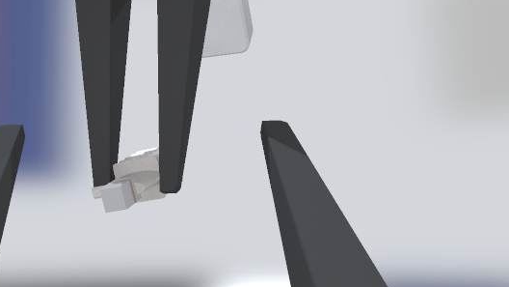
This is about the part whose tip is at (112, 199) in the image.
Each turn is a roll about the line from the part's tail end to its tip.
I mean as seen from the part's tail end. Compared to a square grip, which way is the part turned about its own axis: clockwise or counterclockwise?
clockwise

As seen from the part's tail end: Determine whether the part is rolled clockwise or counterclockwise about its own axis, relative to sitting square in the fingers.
clockwise

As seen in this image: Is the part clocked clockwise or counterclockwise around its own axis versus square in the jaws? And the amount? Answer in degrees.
7 deg counterclockwise
